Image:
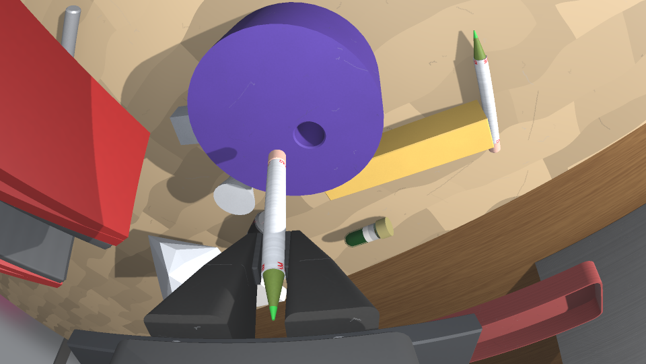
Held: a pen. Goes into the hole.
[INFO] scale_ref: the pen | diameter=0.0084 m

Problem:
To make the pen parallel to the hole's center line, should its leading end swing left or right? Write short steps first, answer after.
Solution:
Leading end at (277, 155)
50 mm back along its center line: (274, 233)
If it were straight, that would be at (252, 237)
The difference has a component of 20.2 px right
At about 2.69 px/mm, that's 20.2 / 2.69 = 7.5 mm
Its rear end leans asin(7.5 / 50) = 9° that way, so its leading end points left
=> right
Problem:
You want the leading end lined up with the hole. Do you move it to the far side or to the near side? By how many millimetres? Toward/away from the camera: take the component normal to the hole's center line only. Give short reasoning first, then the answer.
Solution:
Leading end at (277, 155), hole at (309, 135)
Gap along the axis ≈ 16.6 mm
Pushed straight in, it lands at (283, 136)
Its miss has a component of 7.3 px to the far side
Scale that way ≈ 1.6 px/mm
Offset = 7.3 / 1.6 = 4.6 mm
=> near side, 4.6 mm
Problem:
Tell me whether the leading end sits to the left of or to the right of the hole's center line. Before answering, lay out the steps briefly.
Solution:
Leading end at (277, 155), hole at (309, 135)
Gap along the axis ≈ 16.6 mm
Pushed straight in, it lands at (283, 136)
Its miss has a component of 24.8 px left
Scale that way ≈ 1.96 px/mm
Offset = 24.8 / 1.96 = 12.7 mm
=> left
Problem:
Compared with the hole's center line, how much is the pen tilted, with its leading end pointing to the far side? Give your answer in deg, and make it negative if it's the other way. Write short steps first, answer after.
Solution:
If it were straight, the pen would be seen about 39° from end-on
It's seen about 34° from end-on
Its rear end leans 39 - 34 = 5° to the near side, so its leading end points to the far side
=> 5
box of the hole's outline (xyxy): [294, 122, 324, 147]
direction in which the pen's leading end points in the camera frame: [-0.08, -0.62, 0.78]
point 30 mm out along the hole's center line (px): (301, 173)
